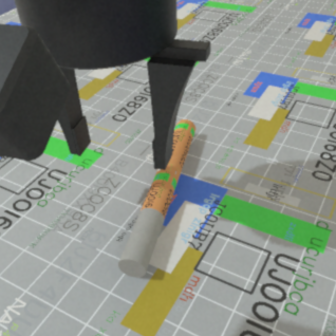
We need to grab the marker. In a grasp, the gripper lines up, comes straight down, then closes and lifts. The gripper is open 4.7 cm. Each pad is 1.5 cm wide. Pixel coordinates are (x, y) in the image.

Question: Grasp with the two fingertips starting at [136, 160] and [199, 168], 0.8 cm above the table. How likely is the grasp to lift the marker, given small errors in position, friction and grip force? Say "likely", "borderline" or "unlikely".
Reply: borderline
